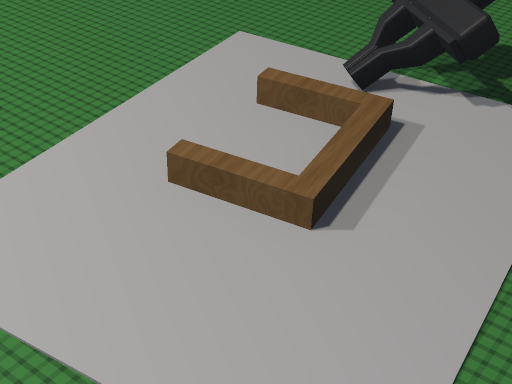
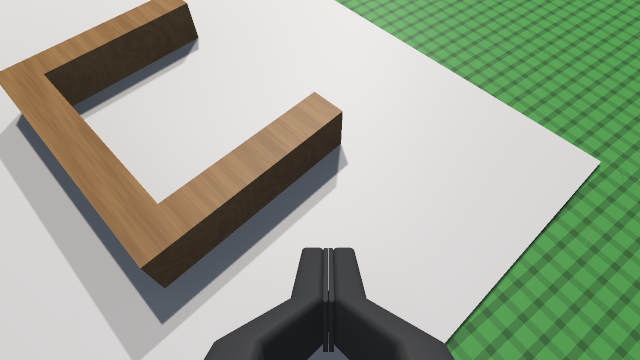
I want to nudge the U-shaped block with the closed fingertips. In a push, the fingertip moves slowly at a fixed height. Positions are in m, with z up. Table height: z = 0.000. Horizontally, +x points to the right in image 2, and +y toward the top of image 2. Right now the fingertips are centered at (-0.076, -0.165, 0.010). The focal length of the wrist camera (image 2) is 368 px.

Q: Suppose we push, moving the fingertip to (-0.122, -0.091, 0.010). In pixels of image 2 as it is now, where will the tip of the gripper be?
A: (235, 130)

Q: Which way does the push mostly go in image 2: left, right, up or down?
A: up

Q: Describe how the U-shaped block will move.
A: It slides, and turns counterclockwise by about 15° (seen from above).

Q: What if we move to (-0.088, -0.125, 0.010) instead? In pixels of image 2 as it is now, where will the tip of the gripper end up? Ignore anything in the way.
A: (300, 185)
